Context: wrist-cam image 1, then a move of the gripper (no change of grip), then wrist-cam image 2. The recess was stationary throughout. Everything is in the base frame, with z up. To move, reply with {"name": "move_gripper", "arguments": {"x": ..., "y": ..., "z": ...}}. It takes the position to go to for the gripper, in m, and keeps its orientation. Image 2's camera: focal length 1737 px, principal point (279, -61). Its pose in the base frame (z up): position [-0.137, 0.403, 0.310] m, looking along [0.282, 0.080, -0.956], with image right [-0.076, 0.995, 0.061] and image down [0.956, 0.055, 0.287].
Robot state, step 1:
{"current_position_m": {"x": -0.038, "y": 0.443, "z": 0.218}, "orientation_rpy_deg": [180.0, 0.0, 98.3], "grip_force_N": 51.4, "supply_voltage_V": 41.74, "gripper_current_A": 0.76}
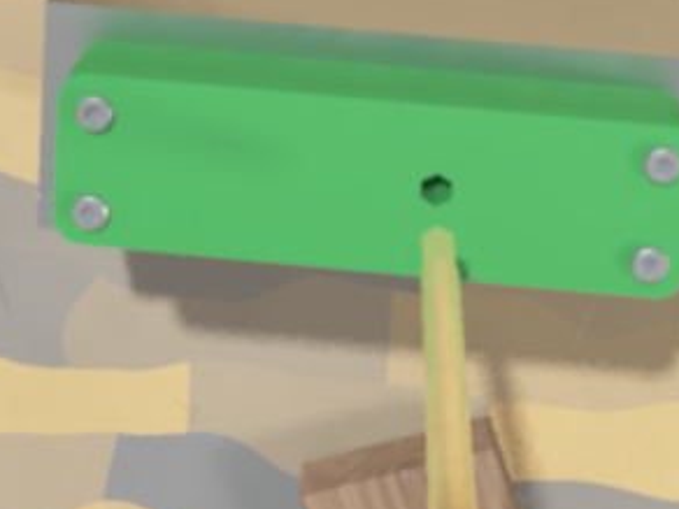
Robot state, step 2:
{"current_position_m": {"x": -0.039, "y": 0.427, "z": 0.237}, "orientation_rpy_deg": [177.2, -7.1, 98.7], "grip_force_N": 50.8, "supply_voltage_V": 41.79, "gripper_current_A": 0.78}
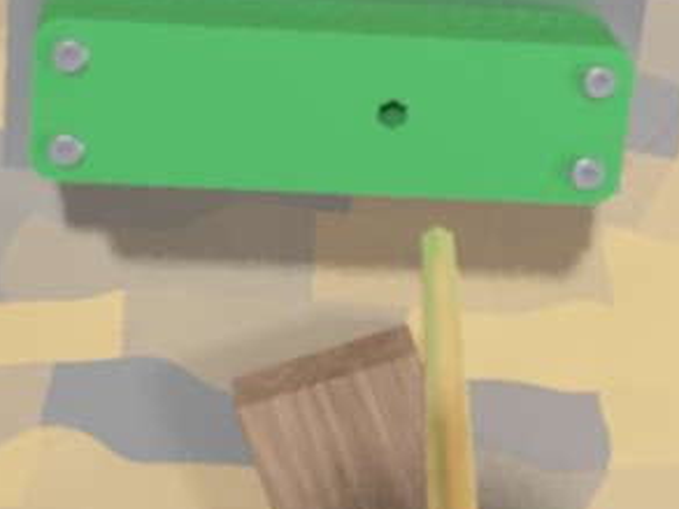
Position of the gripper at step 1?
{"x": -0.038, "y": 0.443, "z": 0.218}
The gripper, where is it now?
{"x": -0.039, "y": 0.427, "z": 0.237}
